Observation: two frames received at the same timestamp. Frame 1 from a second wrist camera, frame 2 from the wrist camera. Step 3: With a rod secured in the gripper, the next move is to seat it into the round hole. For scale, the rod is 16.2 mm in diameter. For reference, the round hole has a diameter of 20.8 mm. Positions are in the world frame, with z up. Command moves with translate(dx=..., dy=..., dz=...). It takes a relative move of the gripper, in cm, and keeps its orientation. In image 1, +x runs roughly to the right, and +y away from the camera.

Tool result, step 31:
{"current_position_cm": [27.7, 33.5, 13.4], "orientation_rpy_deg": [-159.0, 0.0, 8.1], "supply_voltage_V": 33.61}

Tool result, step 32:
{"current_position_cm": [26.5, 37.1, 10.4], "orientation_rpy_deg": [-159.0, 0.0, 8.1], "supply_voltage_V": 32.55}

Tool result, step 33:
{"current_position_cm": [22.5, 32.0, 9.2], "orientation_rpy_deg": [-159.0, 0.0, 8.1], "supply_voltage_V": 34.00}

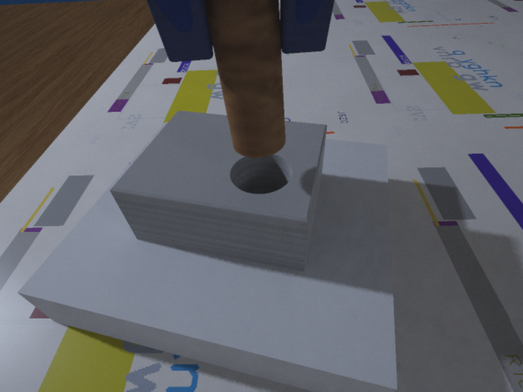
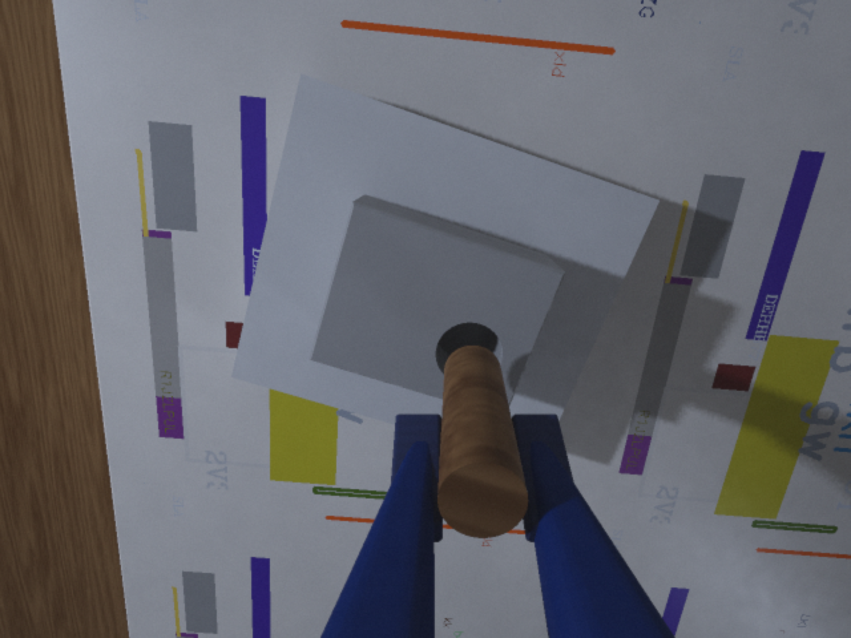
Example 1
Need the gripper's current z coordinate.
9.2
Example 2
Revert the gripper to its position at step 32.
translate(dx=4.0, dy=5.1, dz=1.2)
